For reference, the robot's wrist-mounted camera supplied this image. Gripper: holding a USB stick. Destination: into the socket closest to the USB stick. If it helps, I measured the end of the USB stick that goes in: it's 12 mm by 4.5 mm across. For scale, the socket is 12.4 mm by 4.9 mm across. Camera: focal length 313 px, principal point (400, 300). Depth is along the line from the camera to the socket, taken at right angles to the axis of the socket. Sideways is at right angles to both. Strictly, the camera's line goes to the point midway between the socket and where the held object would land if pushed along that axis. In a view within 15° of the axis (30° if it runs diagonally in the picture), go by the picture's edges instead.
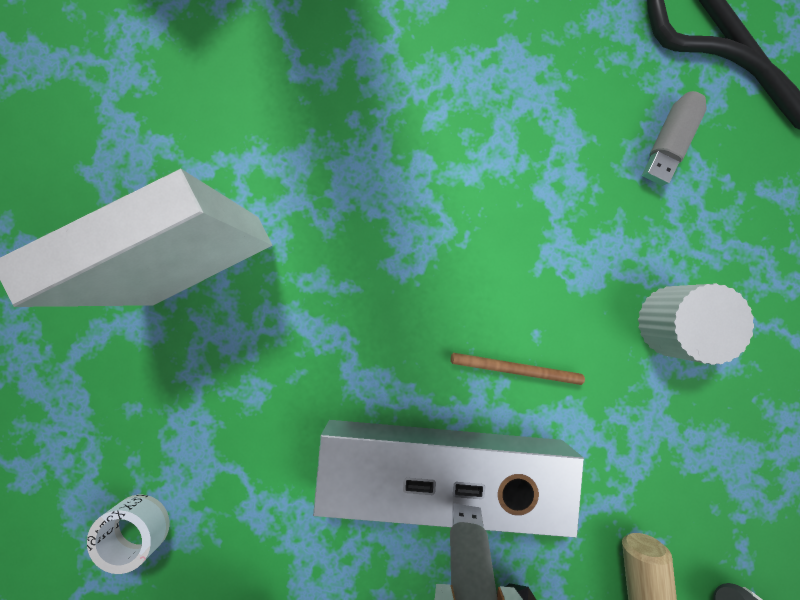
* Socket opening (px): (469, 490)
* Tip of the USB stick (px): (466, 509)
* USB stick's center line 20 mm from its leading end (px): (470, 552)
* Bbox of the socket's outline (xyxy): [454, 483, 483, 497]
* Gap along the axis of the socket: 0.0036 m
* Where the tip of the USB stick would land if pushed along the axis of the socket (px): (464, 504)

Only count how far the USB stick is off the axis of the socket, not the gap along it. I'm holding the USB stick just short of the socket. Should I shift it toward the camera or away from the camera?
I should shift it toward the camera.

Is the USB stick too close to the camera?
No.

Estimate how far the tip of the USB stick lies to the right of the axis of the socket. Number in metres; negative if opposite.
-0.0040

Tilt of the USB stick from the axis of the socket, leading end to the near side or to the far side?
Near side

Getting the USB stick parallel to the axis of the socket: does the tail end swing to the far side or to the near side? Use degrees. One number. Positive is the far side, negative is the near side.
-5

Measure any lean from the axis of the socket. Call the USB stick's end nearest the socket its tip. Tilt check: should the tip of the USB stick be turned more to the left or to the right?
left

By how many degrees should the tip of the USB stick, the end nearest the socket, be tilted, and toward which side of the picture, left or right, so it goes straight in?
11° to the left
